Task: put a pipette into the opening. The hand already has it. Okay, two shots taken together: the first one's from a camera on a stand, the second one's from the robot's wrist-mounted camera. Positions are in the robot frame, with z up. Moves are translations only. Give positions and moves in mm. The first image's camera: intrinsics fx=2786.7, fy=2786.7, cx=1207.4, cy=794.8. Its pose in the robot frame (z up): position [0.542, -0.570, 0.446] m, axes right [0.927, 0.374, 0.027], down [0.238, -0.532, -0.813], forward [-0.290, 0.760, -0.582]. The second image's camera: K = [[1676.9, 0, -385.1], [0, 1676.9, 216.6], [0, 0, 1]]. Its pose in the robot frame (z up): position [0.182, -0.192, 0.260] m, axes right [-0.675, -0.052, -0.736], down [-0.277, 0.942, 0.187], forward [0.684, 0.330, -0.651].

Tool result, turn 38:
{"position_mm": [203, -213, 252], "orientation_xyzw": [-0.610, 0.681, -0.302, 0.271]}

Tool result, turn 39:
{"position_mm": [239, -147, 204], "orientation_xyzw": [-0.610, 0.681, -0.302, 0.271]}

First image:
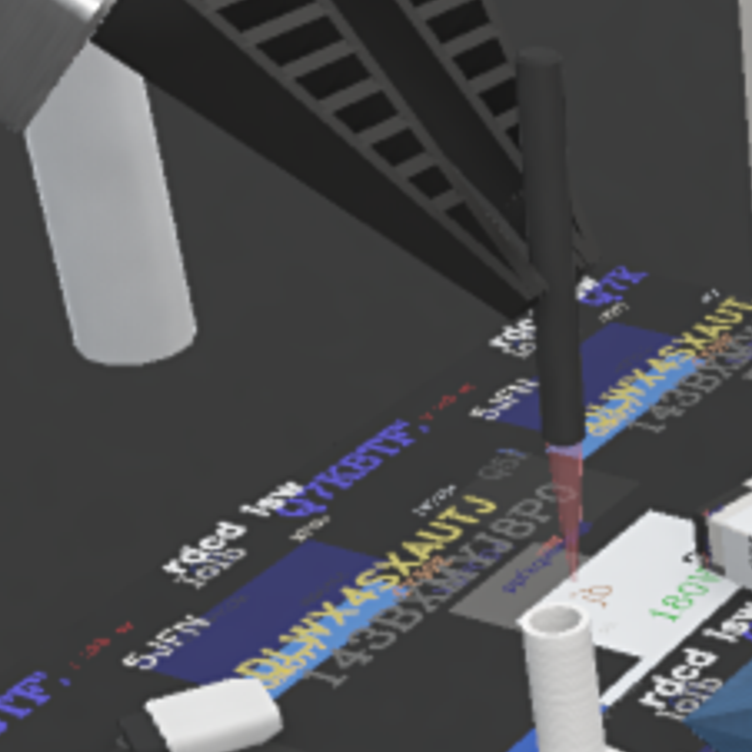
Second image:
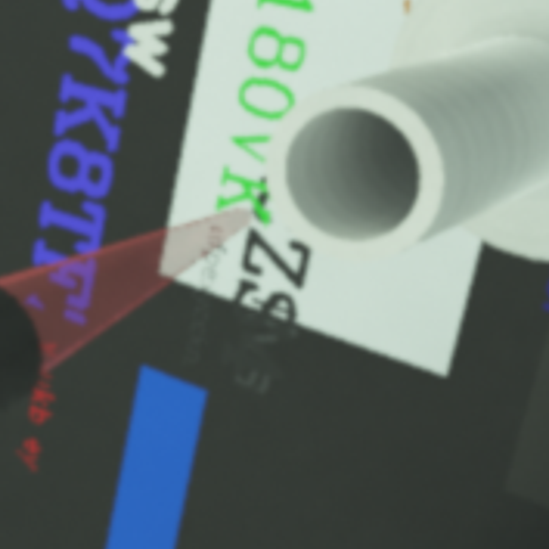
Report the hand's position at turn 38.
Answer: [203, -213, 252]
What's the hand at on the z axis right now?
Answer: 204 mm
